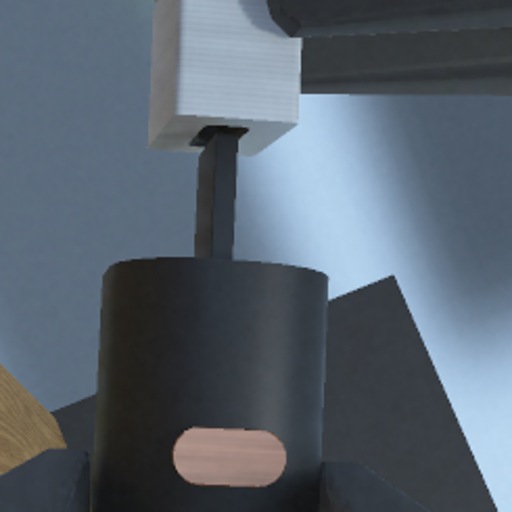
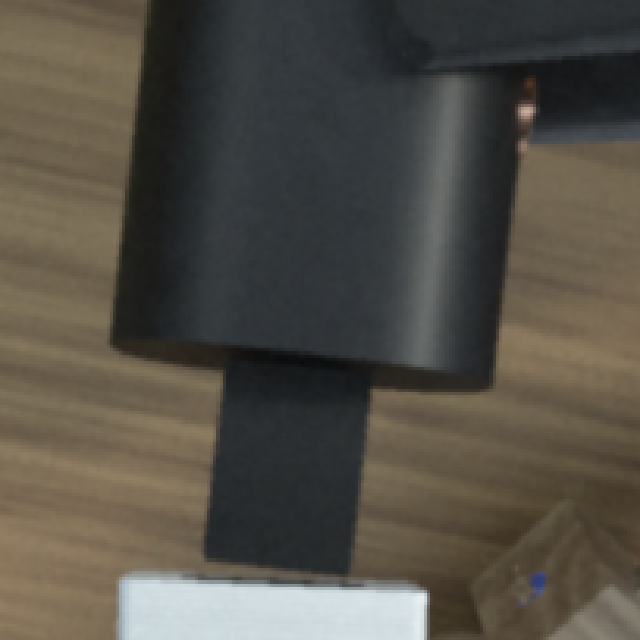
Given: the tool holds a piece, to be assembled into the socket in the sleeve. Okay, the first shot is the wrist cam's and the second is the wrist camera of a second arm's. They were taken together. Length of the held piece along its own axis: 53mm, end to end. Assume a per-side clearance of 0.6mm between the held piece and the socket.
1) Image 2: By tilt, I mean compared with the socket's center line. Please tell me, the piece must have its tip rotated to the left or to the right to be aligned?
To the right.

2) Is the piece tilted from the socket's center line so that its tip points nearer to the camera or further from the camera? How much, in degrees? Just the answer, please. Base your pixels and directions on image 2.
nearer, 1°

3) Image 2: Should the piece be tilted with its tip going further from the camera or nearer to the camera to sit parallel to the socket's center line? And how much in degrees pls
further, 1°
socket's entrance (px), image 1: (217, 137)
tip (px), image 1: (217, 145)
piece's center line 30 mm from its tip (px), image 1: (202, 486)
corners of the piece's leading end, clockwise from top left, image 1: (216, 132), (237, 134), (218, 157), (199, 155)
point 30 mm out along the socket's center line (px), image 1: (203, 476)
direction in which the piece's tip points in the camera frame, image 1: [0.05, -1.00, 0.04]
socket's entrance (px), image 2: (272, 581)
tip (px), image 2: (275, 568)
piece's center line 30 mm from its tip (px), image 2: (335, 57)
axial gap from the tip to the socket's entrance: 0.7 mm
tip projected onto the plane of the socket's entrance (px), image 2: (275, 581)
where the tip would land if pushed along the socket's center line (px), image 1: (218, 136)

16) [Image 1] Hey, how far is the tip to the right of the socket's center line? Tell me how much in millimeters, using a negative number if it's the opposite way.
0.0
